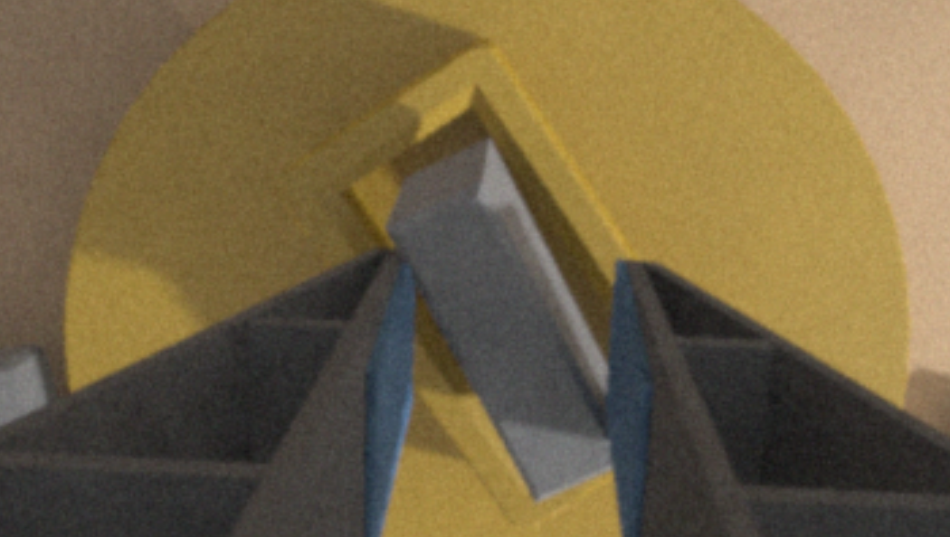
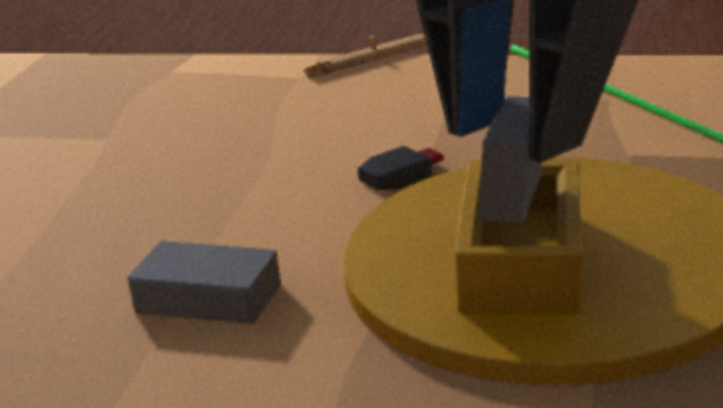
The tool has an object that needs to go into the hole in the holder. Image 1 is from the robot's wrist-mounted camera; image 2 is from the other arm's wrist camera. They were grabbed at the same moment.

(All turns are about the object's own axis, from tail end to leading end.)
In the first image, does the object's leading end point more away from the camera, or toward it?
Away
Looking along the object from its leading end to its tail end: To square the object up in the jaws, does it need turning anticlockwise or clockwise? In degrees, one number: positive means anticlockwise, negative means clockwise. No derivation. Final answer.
29
